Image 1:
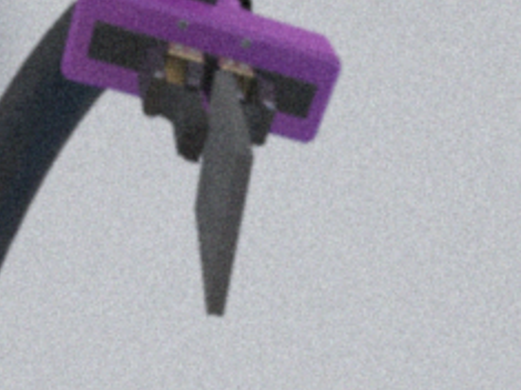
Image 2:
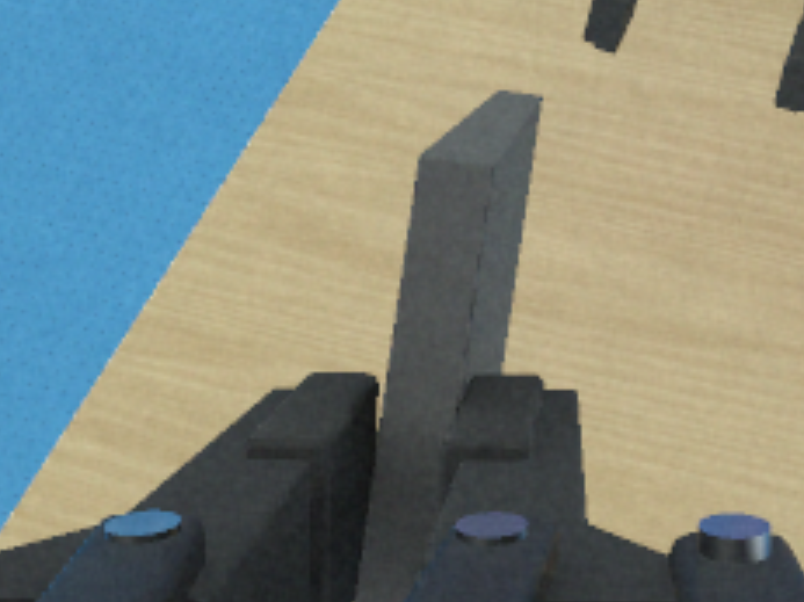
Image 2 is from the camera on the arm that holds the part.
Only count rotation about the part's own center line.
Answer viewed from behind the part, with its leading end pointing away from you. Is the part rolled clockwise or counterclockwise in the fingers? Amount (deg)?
8° clockwise
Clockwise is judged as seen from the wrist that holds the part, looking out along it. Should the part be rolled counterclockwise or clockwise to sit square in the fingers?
counterclockwise
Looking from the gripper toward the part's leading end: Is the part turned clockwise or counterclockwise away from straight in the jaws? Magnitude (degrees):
8° clockwise
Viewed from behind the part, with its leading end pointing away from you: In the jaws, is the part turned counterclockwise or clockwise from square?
clockwise
